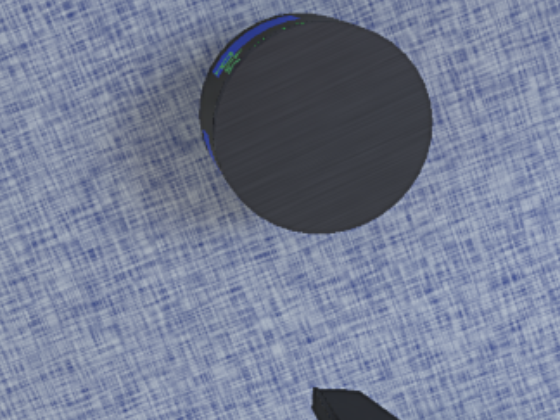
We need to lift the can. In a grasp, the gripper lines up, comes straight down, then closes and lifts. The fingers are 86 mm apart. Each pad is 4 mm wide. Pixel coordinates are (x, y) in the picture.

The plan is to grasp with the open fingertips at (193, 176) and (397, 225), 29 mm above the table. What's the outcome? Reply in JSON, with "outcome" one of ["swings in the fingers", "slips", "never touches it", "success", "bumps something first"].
{"outcome": "slips"}
